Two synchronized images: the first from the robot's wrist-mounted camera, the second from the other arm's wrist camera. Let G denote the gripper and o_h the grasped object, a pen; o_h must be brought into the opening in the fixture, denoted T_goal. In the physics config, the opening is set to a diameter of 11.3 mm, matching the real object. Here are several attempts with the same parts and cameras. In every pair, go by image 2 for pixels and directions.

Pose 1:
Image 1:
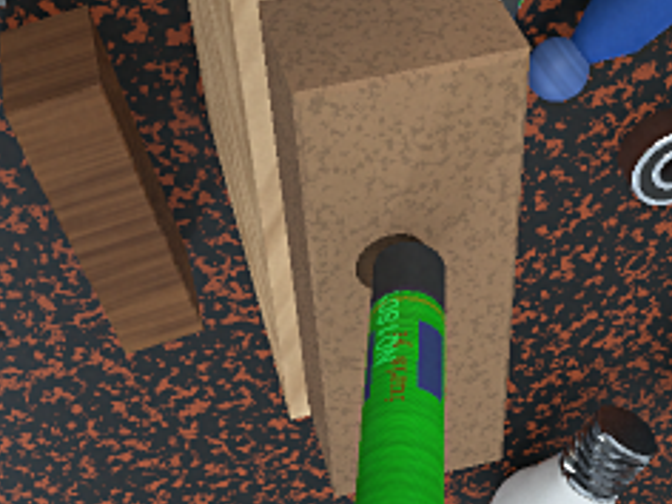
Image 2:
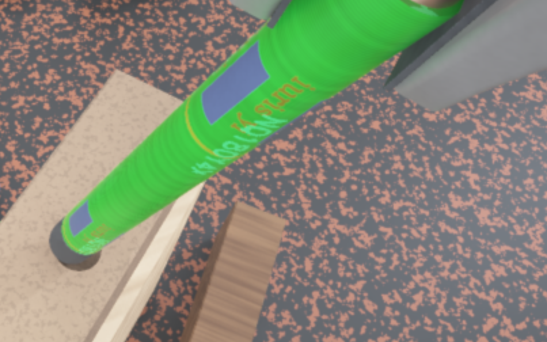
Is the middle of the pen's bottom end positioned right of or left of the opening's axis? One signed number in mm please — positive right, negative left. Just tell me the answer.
-2

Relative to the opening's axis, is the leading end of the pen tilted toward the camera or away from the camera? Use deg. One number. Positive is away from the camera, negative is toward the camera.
11

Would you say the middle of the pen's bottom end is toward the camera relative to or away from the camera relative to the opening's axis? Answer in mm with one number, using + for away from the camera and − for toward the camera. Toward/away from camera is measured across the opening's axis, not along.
0

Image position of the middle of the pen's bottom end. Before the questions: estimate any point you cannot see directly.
(69, 242)

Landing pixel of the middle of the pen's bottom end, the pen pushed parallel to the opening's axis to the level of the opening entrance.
(69, 246)

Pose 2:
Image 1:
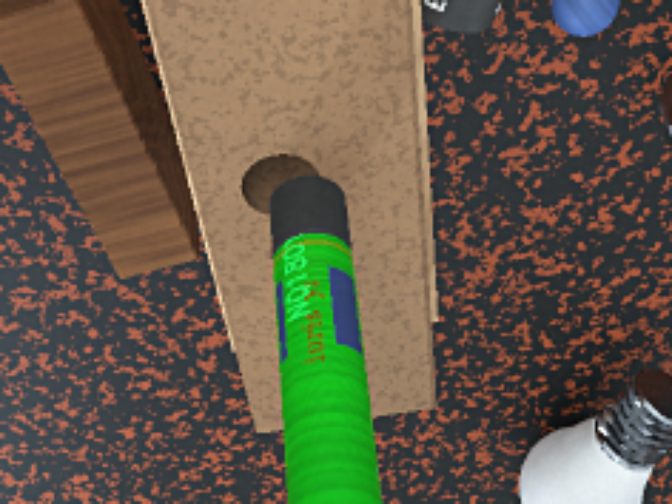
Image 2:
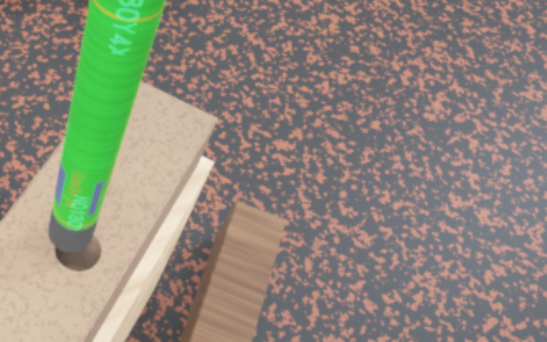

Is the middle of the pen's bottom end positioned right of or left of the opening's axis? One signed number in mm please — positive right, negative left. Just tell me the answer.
-3

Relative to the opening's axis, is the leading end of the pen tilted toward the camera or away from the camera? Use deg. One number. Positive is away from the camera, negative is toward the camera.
-2

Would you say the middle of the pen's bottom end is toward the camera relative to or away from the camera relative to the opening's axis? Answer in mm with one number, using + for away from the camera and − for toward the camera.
3

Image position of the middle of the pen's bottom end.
(69, 234)

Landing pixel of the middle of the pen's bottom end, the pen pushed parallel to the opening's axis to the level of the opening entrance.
(69, 237)

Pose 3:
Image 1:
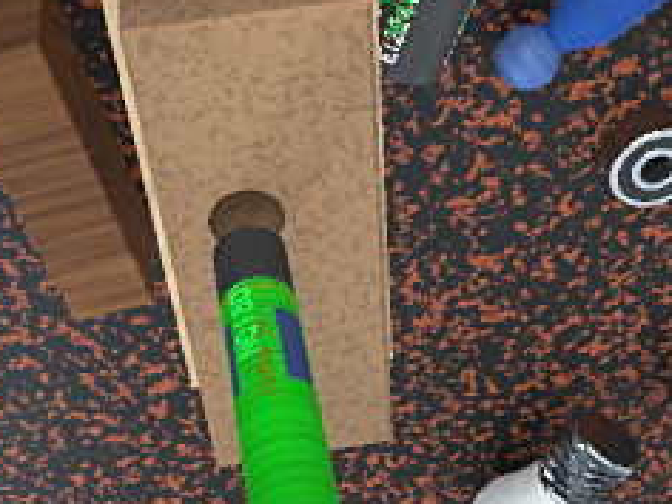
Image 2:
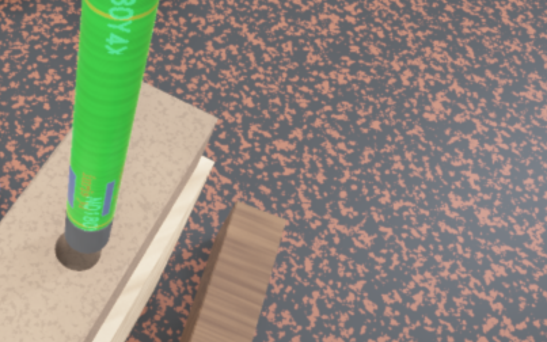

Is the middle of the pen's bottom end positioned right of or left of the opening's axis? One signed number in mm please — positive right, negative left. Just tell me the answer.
1

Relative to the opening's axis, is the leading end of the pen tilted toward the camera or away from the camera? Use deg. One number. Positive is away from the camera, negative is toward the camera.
-1

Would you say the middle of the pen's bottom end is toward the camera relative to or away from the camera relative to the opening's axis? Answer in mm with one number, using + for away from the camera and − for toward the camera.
3

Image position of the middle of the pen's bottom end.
(86, 234)

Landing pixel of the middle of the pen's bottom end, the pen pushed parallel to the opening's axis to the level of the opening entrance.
(85, 241)

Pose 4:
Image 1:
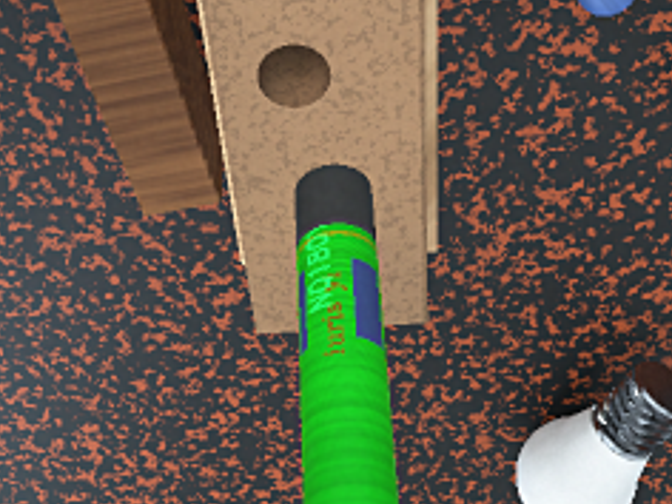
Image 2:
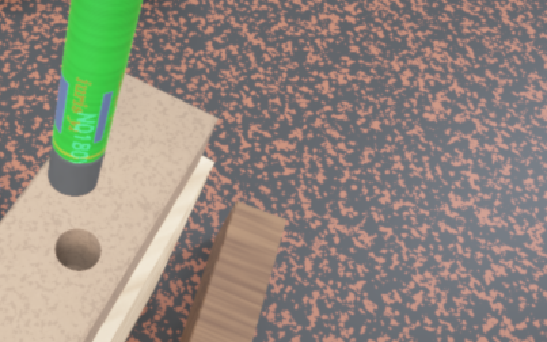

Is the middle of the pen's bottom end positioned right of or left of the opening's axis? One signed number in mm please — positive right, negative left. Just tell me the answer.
-4

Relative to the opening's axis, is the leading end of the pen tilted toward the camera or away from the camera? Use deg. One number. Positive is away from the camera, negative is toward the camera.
-5

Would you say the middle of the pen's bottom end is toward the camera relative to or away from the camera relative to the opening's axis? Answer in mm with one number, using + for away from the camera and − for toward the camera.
4

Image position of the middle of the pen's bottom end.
(72, 178)

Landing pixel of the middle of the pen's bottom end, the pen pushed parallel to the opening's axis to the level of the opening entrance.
(65, 231)
